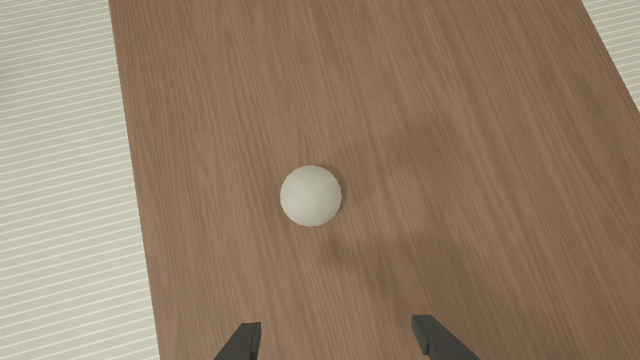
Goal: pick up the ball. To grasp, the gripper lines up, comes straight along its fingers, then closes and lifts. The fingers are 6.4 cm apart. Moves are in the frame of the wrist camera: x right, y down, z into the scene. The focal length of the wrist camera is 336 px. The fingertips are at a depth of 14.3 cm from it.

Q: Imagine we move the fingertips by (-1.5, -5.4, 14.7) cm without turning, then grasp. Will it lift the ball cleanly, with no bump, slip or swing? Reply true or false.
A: true
